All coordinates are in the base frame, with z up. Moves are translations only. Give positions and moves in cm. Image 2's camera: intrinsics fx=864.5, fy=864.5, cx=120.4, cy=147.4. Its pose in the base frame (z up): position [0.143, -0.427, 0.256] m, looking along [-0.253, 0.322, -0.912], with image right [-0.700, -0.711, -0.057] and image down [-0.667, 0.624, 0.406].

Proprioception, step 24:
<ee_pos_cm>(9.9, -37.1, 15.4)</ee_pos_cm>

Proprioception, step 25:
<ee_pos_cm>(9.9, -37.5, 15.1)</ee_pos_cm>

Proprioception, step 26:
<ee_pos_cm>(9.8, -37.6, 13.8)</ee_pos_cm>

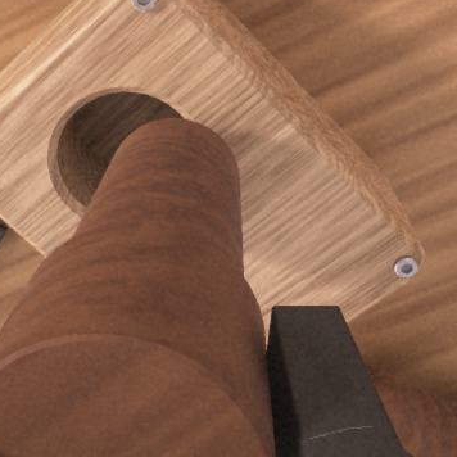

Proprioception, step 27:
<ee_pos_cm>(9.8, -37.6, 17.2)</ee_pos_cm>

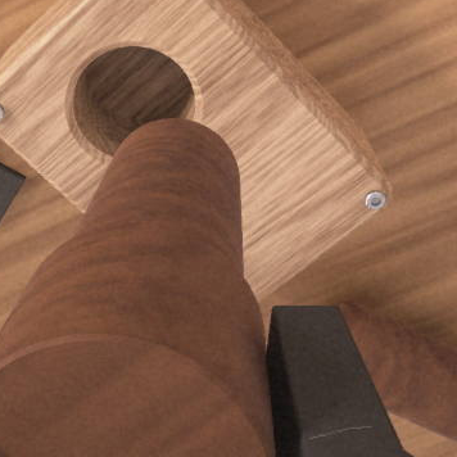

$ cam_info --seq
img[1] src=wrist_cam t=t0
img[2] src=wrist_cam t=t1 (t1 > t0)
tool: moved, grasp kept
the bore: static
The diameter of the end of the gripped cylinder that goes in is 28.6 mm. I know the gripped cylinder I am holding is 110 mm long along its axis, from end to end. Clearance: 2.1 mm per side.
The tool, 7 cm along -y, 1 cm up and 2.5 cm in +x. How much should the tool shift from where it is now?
(2.5, -7.0, 1.0)
